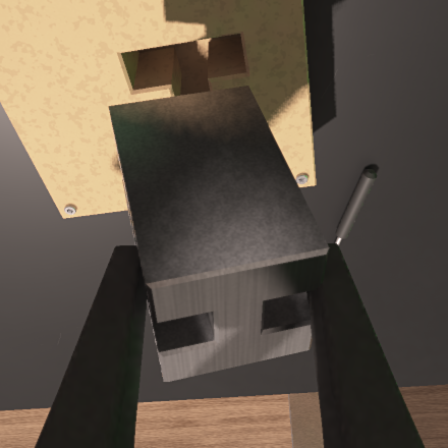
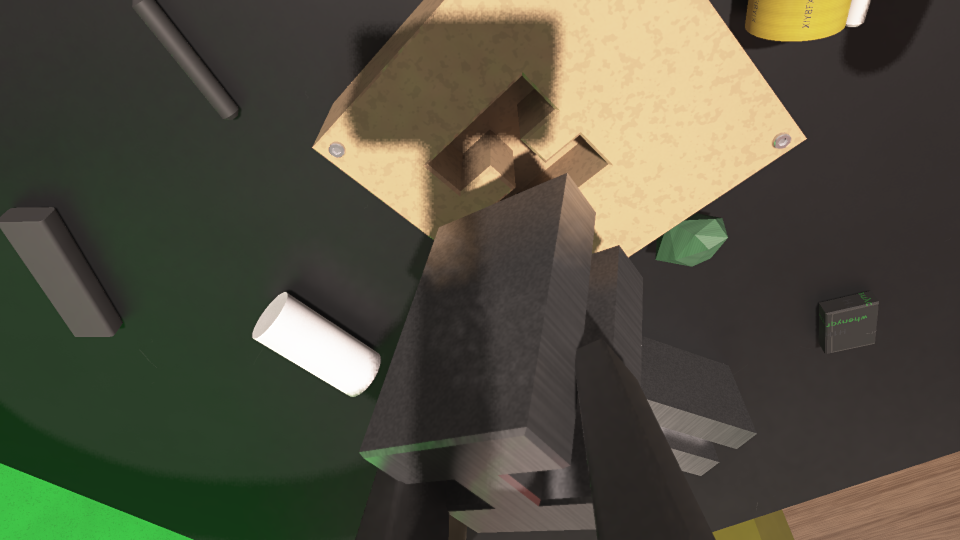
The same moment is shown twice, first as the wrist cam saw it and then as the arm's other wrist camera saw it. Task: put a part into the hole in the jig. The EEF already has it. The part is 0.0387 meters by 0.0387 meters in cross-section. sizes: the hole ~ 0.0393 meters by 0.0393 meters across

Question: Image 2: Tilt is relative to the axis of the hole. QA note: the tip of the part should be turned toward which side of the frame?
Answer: Left

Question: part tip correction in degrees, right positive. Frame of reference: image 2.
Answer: -12

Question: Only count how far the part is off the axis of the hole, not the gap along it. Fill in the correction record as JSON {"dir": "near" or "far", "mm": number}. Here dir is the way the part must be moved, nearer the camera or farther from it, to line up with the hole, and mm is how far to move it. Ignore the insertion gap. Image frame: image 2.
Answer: {"dir": "near", "mm": 5}

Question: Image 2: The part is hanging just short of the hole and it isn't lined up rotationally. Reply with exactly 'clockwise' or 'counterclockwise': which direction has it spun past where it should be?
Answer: clockwise

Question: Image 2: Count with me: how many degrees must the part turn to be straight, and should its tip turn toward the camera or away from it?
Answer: 7 degrees, away from the camera.

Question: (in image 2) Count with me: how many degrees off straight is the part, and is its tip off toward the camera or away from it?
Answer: 7 degrees, toward the camera.

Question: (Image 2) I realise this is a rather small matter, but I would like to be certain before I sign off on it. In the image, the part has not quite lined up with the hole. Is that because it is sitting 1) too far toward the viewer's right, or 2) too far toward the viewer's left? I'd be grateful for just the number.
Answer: 1

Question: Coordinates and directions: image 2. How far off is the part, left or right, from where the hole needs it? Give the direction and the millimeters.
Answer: 4 mm right

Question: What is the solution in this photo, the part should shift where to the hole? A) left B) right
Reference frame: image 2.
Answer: A
